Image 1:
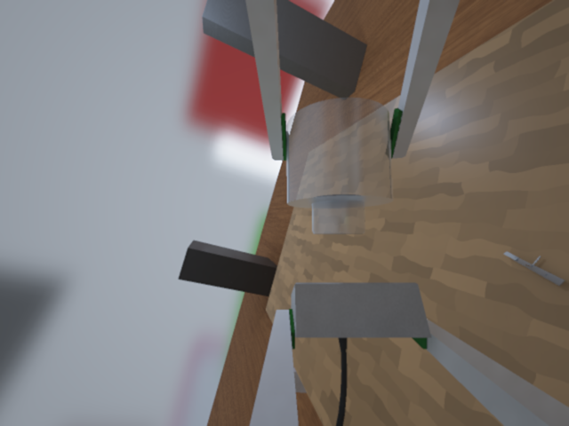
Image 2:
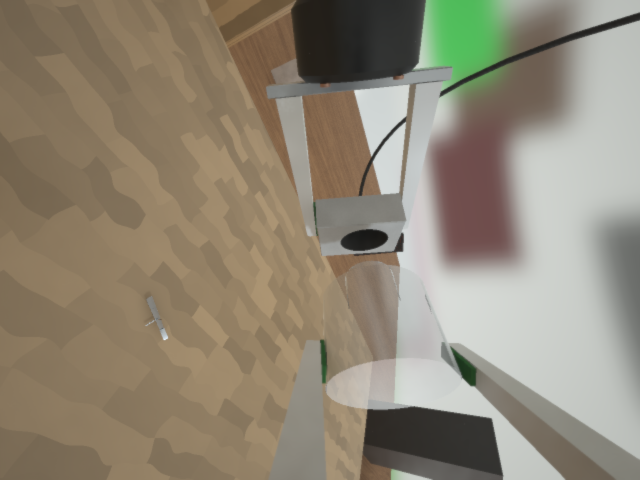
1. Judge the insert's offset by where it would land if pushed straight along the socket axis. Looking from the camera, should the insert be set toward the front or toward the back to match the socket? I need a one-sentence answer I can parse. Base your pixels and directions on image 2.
It should be set toward the back.

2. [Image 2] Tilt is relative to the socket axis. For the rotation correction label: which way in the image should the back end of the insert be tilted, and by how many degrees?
Left, 3°

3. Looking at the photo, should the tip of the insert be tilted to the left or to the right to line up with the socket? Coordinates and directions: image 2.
To the right.

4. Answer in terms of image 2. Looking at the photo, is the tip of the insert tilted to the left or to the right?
To the left.

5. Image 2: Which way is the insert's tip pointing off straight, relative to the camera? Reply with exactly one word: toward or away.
away
